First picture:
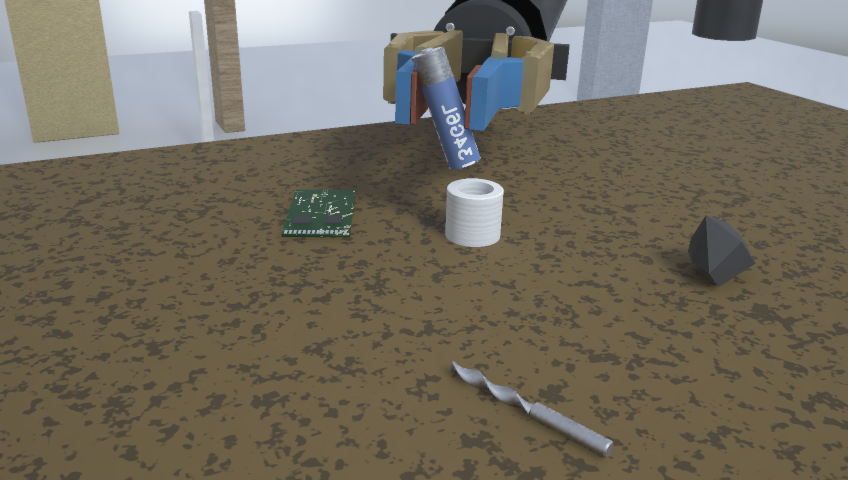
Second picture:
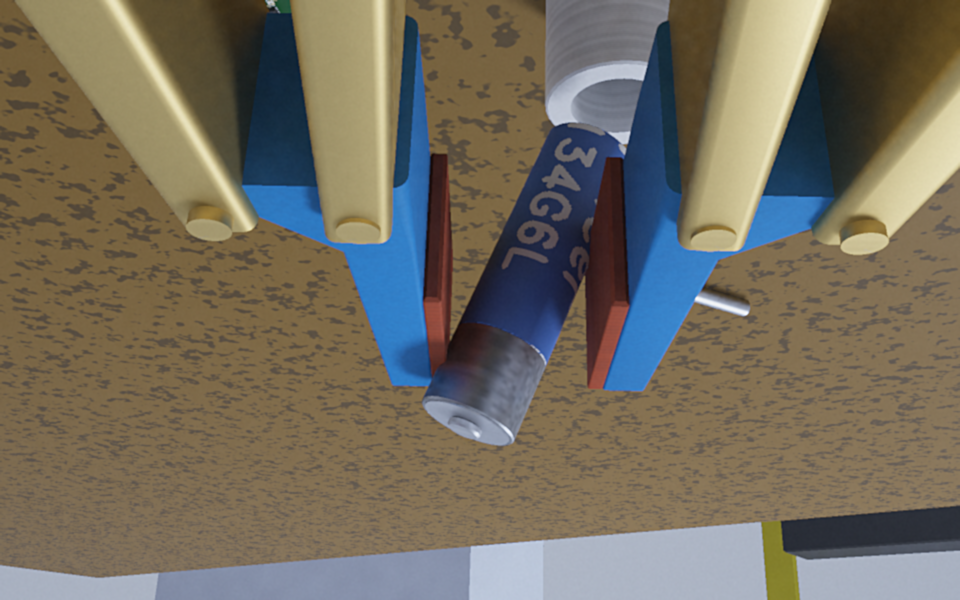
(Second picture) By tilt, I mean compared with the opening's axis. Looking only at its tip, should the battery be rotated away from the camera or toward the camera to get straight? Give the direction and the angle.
Toward the camera, 5°

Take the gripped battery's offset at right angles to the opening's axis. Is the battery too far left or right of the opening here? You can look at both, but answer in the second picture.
left

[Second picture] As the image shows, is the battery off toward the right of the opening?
No

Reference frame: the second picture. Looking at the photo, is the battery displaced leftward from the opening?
Yes

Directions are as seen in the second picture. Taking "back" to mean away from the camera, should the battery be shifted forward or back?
back

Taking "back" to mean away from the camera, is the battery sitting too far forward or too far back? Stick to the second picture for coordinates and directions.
too far forward

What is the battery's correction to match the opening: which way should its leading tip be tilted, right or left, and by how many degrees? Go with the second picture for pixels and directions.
Left, 21 degrees
